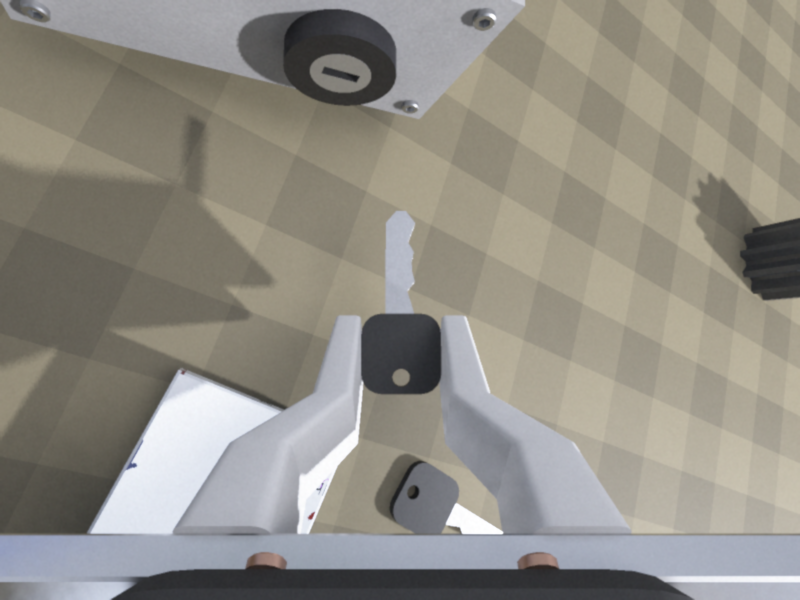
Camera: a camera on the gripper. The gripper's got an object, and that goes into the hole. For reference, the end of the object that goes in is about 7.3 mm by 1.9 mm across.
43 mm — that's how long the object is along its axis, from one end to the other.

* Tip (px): (401, 212)
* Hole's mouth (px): (340, 74)
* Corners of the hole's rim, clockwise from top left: (324, 66), (360, 75), (356, 82), (321, 73)
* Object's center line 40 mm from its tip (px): (401, 379)
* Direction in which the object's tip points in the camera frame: [0.00, -0.99, 0.11]
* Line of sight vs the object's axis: 72°
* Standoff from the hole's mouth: 27.0 mm
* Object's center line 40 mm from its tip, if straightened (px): (401, 379)
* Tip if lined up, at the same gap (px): (338, 192)
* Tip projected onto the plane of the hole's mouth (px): (401, 107)
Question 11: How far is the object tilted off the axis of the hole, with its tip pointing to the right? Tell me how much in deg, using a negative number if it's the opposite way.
0
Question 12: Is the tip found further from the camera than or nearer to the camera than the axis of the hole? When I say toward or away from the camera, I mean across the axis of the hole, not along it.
Further
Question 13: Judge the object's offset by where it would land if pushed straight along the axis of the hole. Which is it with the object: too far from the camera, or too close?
Too far from the camera, 11.9 mm.
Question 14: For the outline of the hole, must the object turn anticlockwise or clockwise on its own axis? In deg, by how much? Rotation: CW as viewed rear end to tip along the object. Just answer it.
Clockwise, 24°
